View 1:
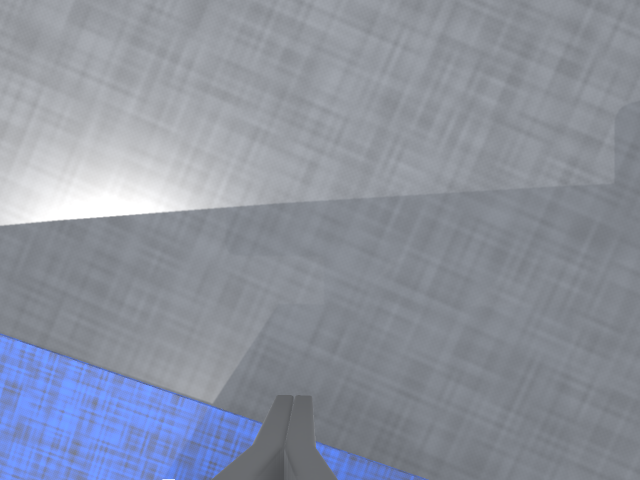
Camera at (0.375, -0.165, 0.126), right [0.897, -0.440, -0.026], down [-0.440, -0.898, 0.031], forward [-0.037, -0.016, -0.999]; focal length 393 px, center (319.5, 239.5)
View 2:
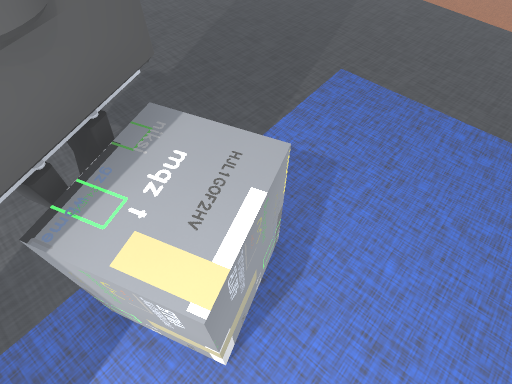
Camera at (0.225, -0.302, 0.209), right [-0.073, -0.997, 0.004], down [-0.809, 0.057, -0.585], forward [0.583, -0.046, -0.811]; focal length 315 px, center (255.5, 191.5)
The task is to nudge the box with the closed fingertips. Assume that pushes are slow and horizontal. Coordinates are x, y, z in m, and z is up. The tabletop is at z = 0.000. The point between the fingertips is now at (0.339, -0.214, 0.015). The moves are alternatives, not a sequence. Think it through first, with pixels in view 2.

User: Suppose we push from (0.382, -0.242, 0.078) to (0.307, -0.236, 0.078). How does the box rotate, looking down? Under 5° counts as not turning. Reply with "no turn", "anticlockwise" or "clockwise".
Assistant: Center of mass: (189, 238)
Path: (139, 116) to (104, 220)
Looking along the push, its line passes 0.035 m right of the center of mass.
Pushing on the right turns it counterclockwise.
Answer: anticlockwise

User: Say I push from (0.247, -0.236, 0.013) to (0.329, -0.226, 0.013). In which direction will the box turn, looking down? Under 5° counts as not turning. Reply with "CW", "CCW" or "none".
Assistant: Center of mass: (189, 238)
Path: (127, 380) to (132, 243)
Looking along the push, its line passes 0.043 m left of the center of mass.
Pushing on the left turns it clockwise.
Answer: CW

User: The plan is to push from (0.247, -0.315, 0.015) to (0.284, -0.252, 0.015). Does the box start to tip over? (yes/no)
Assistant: Center of mass: (189, 238)
Path: (275, 367) to (163, 305)
The push is 0.015 m up, and the edge of the base is 0.047 m past the center of mass.
Tipping takes table friction over about 3.1, and most tables have less.
Answer: no
